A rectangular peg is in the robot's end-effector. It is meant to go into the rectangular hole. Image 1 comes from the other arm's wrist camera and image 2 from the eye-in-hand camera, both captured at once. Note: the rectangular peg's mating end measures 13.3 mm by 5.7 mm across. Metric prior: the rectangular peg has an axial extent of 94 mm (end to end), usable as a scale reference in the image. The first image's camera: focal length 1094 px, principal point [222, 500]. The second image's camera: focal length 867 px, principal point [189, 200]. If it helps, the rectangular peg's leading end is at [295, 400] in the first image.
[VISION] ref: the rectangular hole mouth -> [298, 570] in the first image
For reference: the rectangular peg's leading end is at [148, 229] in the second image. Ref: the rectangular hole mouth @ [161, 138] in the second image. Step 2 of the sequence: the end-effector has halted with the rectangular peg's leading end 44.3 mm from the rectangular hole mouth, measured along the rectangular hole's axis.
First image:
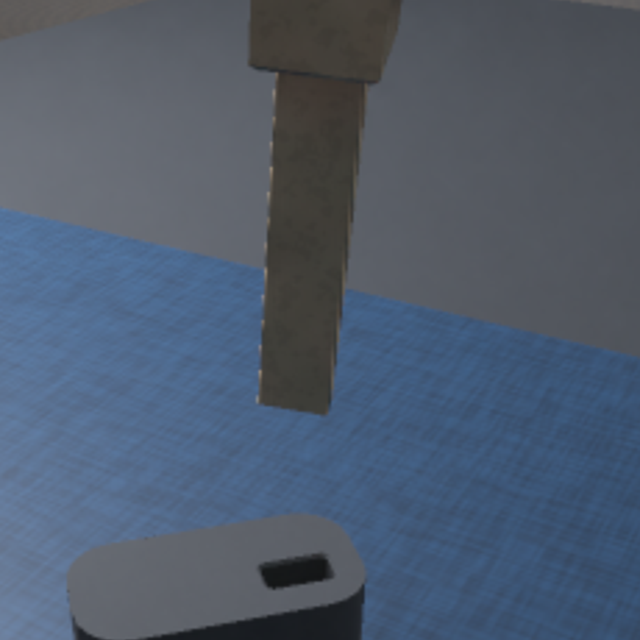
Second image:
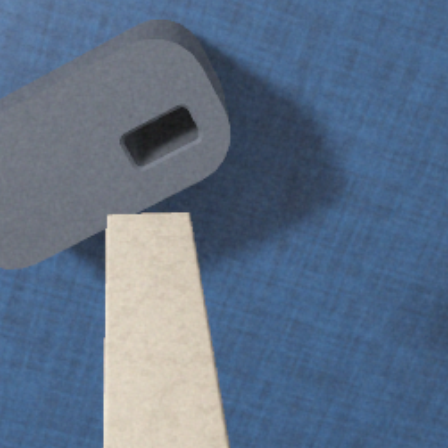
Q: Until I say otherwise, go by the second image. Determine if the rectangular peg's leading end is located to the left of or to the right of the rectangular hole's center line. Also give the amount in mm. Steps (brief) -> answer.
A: Tip at [148, 229], rectangular hole at [161, 138]
Gap along the axis ≈ 44.3 mm
Pushed straight in, it lands at [158, 156]
Its miss has a component of 3.5 px left
Scale that way ≈ 4.82 px/mm
Offset = 3.5 / 4.82 = 0.7 mm
Final answer: Left, 0.7 mm
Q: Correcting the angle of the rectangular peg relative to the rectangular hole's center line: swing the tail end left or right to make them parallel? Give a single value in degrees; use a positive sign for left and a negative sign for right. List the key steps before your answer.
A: Tip at [148, 229]
30 mm back along its center line: [157, 339]
If it were straight, that would be at [138, 310]
The difference has a component of 18.1 px right
At about 7.81 px/mm, that's 18.1 / 7.81 = 2.3 mm
Its tail end leans asin(2.3 / 30) = 4° that way, so its tip points left
Final answer: 4
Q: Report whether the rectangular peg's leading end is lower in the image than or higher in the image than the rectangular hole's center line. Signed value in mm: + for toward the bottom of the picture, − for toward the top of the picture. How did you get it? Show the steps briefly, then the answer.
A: Tip at [148, 229], rectangular hole at [161, 138]
Gap along the axis ≈ 44.3 mm
Pushed straight in, it lands at [158, 156]
Its miss has a component of 18.0 px toward the bottom of the picture
Scale that way ≈ 4.67 px/mm
Offset = 18.0 / 4.67 = 3.9 mm
Final answer: 3.9
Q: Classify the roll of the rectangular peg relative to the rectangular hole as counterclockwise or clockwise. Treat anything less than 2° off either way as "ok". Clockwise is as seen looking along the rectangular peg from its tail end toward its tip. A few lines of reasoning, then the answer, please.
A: Across its tip, its midline runs from [107, 230] to [190, 228]
Matched to the rectangular hole, that would run from [112, 247] to [185, 210]
So it's rolled about 28° clockwise
Final answer: Clockwise
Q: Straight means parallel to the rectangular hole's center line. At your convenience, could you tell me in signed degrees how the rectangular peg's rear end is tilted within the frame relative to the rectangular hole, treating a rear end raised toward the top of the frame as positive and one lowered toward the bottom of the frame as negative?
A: -8°
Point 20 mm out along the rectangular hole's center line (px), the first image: [300, 494]
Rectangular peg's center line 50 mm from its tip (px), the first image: [316, 151]
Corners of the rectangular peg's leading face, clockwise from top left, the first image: [263, 385], [332, 397], [327, 416], [257, 404]
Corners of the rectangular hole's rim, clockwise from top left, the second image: [120, 139], [185, 105], [202, 137], [138, 170]
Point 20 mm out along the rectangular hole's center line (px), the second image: [158, 164]
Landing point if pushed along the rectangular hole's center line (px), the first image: [291, 581]
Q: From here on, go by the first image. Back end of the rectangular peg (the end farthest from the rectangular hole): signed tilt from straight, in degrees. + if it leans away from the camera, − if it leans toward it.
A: -9°
